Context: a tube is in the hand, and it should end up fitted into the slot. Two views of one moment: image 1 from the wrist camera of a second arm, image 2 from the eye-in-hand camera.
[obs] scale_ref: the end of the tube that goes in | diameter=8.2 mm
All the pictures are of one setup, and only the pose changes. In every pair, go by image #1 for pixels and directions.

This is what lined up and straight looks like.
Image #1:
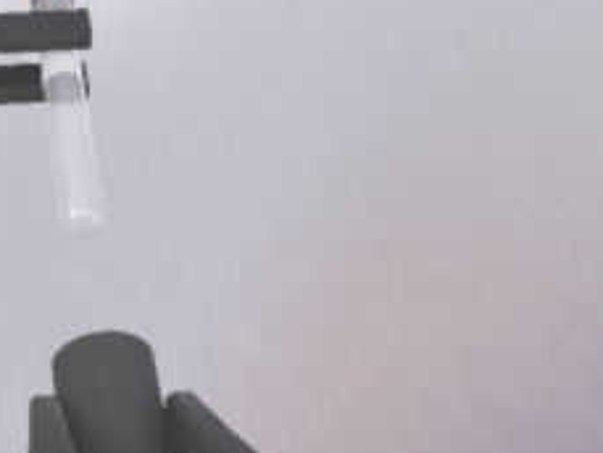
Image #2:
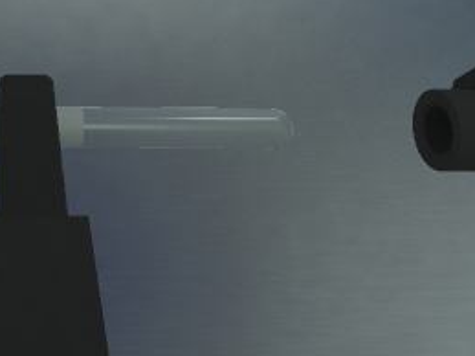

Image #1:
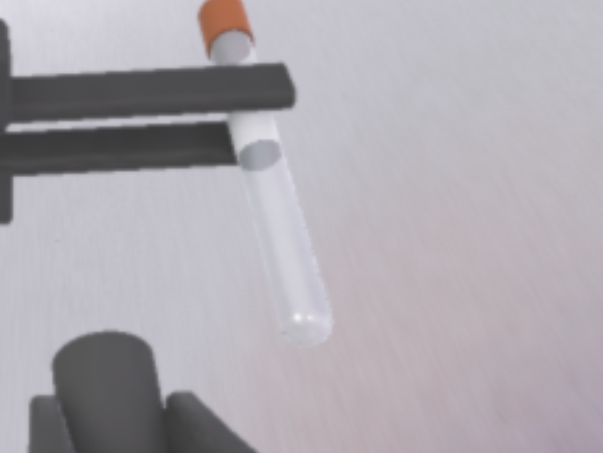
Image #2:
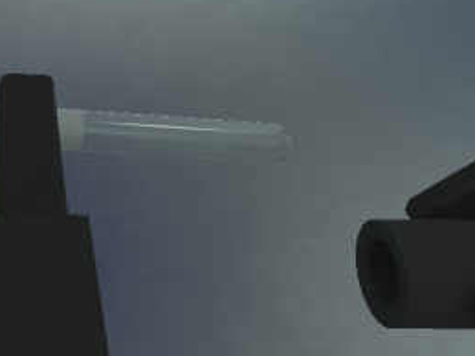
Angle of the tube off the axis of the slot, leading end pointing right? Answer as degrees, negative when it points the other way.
-1.6
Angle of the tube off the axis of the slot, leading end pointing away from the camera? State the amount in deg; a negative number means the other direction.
3.2
